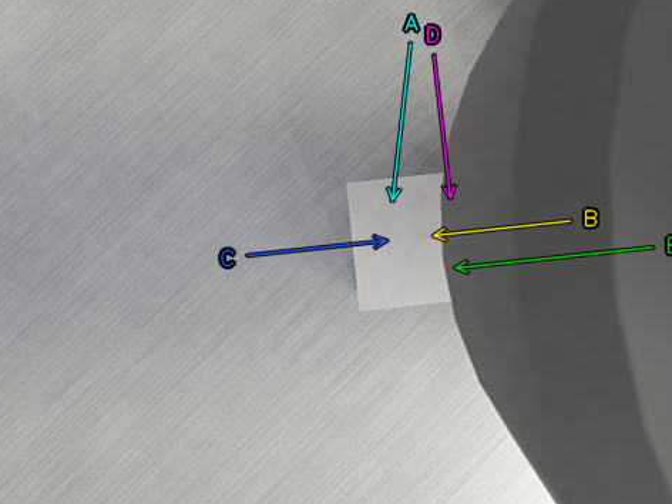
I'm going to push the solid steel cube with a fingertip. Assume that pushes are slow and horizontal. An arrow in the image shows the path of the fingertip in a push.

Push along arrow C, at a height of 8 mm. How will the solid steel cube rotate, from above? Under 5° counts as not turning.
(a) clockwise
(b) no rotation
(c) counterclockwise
b

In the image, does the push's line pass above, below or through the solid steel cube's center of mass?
Through it

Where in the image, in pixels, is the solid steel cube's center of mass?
(413, 238)

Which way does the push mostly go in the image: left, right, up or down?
right
